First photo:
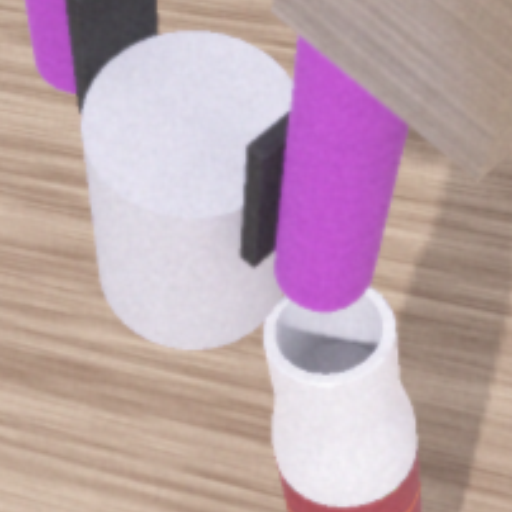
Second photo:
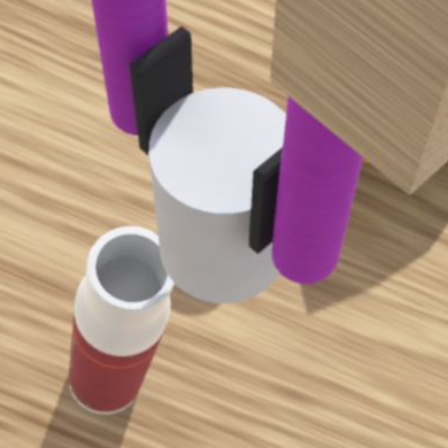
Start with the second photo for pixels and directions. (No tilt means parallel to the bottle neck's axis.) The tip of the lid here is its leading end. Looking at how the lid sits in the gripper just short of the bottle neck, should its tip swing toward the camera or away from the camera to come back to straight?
Its tip should swing 6° away from the camera.

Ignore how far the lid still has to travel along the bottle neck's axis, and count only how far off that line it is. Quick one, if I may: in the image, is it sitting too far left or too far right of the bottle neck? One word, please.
right

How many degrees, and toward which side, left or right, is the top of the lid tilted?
12 degrees, left

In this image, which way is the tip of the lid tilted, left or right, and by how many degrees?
Right, 12 degrees

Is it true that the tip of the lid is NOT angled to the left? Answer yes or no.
yes
